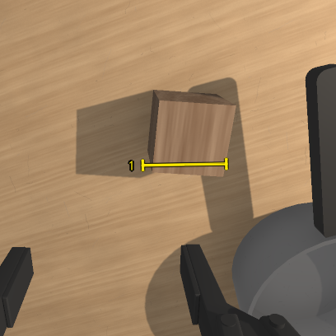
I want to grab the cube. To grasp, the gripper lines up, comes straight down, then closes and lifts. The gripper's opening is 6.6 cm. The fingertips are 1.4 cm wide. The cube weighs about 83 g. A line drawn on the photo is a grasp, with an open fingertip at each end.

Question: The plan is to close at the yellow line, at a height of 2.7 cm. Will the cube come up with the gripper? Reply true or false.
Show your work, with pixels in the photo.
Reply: Open fingertips: (142, 165) and (226, 163)
Way in: clear.
The fingers overlap it by 2.5 cm from their tips.
Width at the pads: 5.1 cm
Once gripped, the pads press on it head-on.
Weight: about 83 g
Center of mass: (186, 130), 2.5 cm horizontally from the middle of where it's gripped
The pads can hold that.
Answer: true
